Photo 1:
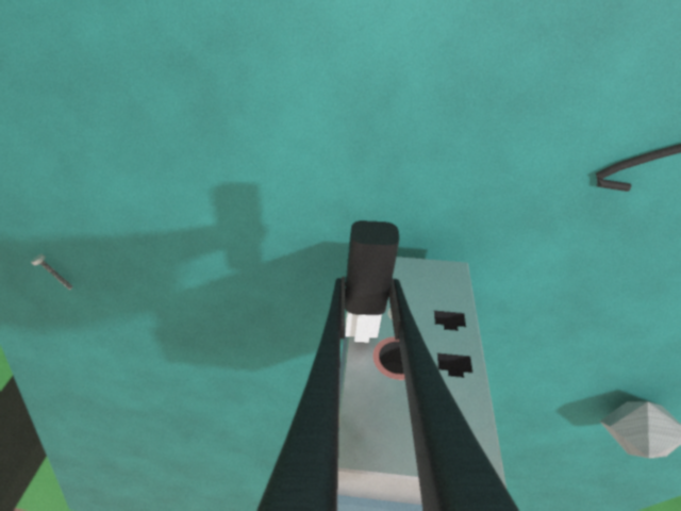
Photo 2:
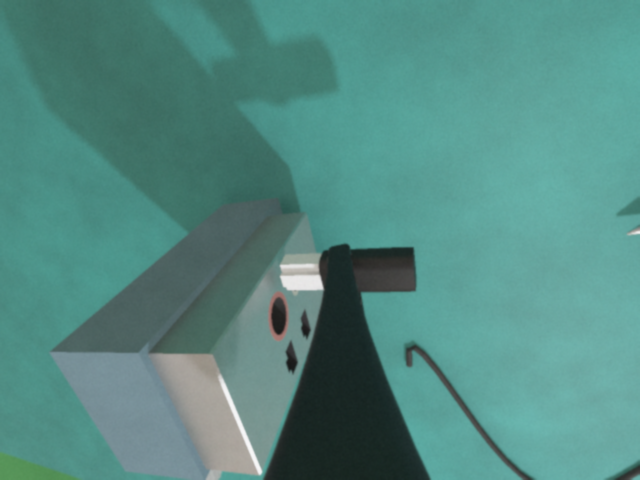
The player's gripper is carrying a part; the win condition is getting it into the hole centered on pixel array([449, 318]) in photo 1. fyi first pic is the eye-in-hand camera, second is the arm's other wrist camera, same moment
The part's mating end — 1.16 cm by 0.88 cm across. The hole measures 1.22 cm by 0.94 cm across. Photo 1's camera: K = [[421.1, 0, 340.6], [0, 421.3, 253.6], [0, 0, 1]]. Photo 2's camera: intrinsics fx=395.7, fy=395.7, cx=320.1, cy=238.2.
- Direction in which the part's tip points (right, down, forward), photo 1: [-0.06, 0.74, 0.67]
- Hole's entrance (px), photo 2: [305, 324]

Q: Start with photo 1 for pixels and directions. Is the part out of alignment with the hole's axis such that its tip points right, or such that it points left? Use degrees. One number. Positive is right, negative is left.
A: -2
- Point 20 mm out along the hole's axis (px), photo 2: [349, 323]
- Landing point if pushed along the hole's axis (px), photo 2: [276, 272]
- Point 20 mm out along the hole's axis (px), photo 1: [460, 283]
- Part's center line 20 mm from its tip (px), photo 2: [337, 271]

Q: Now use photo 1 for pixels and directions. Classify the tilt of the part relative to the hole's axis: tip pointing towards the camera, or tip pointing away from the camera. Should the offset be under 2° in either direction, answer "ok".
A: ok
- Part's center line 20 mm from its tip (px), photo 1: [366, 293]
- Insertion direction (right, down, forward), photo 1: [-0.02, 0.74, 0.68]
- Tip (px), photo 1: [361, 330]
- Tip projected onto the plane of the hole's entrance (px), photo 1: [360, 336]

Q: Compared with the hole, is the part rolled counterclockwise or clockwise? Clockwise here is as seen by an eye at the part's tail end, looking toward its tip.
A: Counterclockwise

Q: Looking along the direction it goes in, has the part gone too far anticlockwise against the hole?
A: Yes

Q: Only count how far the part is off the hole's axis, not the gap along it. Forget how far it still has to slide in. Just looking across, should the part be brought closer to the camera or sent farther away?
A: farther away

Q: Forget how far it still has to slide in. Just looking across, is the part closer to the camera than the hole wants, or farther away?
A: closer
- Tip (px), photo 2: [285, 272]
